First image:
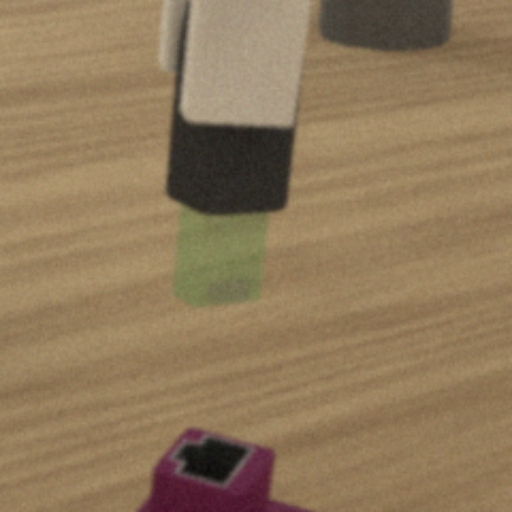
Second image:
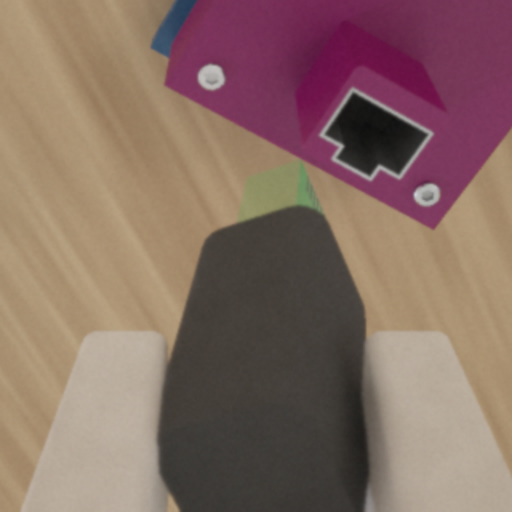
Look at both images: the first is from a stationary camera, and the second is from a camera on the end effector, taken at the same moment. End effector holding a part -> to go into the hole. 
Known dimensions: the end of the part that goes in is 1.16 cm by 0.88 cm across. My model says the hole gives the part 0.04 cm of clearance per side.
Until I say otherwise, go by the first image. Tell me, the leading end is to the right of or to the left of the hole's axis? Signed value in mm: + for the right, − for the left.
-2.7
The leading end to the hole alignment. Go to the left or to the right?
right
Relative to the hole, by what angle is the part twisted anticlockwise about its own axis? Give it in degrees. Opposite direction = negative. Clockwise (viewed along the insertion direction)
-36.7
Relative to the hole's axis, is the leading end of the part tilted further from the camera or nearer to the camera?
nearer
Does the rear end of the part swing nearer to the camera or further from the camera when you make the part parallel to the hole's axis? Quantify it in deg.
6.5 deg nearer
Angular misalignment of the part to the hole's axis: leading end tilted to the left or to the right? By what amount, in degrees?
0.6 deg right
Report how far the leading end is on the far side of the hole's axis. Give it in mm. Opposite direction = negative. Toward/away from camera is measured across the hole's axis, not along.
12.2
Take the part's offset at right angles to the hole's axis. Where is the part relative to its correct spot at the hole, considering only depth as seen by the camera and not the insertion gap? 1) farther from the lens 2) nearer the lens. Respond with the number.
1
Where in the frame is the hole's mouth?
(215, 460)
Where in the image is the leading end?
(216, 298)
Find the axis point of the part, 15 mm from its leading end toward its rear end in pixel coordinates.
(225, 202)
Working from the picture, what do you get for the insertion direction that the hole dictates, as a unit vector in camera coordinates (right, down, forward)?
[-0.11, 0.90, 0.42]
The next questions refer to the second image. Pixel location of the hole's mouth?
(376, 134)
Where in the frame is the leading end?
(292, 209)
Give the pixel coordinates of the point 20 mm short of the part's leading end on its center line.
(280, 308)
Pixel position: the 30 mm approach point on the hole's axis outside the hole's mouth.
(414, 250)
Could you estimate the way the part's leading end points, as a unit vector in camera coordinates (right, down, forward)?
[0.11, -0.37, 0.92]
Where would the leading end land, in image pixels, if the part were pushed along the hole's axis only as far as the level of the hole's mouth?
(284, 134)
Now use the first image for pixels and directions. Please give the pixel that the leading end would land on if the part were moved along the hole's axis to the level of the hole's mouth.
(202, 419)
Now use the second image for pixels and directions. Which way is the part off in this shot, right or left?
It's off to the left.
